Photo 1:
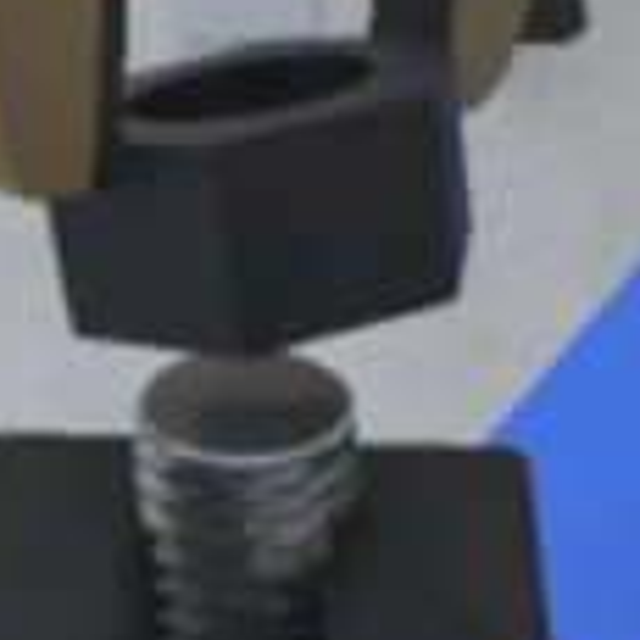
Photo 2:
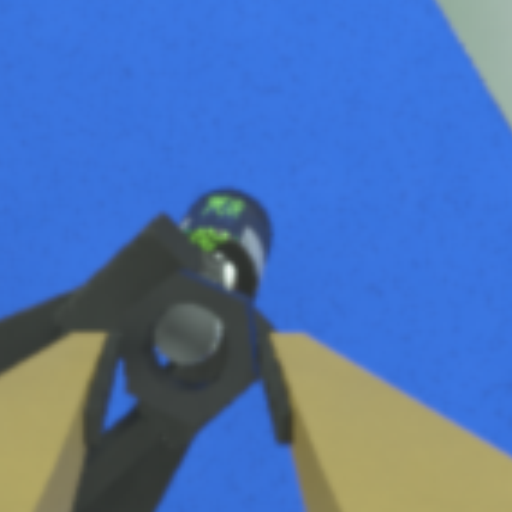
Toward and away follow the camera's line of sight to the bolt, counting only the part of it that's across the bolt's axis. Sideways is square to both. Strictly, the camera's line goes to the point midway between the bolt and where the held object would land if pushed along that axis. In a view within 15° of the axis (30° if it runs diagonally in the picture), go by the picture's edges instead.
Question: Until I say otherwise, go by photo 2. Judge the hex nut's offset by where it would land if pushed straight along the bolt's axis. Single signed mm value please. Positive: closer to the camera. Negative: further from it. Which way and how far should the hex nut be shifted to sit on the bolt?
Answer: -1

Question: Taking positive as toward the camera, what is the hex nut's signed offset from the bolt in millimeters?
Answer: +1 mm

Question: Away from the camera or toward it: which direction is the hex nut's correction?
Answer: Away from the camera.

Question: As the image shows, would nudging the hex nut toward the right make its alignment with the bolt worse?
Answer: Yes

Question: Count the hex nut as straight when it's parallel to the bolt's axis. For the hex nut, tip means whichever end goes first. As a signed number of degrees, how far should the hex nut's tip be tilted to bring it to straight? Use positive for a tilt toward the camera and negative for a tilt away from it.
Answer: +13°
